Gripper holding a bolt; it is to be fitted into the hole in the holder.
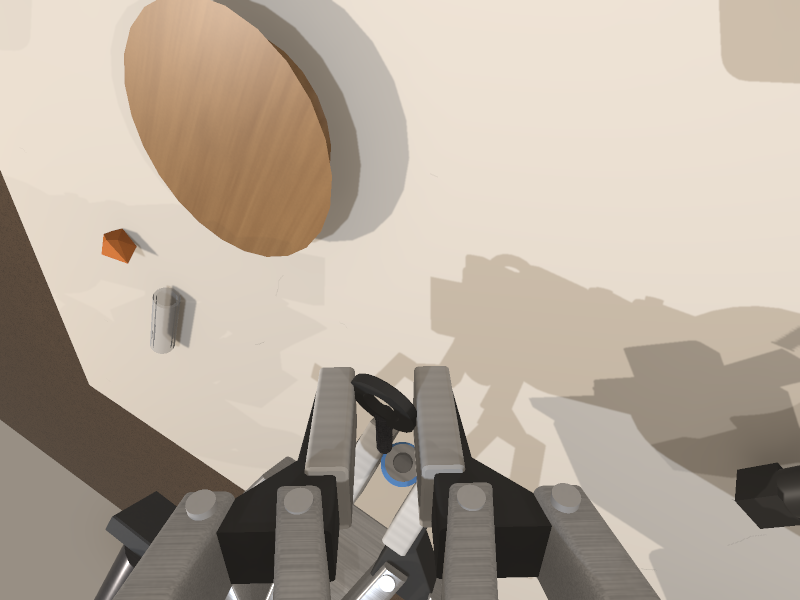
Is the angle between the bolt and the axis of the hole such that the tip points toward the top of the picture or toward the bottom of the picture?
down

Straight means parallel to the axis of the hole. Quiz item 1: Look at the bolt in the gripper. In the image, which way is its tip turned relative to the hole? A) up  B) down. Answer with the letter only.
B

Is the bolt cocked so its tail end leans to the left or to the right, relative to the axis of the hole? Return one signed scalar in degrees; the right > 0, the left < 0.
1

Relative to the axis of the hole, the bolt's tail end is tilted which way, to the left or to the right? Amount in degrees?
right, 1 deg

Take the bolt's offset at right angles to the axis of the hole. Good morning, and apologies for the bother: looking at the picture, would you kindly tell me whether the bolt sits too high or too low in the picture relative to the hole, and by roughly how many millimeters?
Too high, by 4 mm

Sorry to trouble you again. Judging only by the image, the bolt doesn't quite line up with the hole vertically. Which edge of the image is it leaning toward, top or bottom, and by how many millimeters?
Top, 4 mm
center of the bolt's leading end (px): (384, 446)
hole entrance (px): (402, 462)
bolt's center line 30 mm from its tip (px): (383, 397)
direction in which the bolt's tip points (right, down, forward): [-0.02, 0.56, 0.83]

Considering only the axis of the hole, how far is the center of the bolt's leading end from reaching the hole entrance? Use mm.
Can't tell exactly when looking along the axis: probably 0 to 11 mm. A look from the side would settle it.
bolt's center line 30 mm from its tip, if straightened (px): (380, 437)
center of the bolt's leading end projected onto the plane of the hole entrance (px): (384, 446)
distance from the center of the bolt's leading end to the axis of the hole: 6 mm
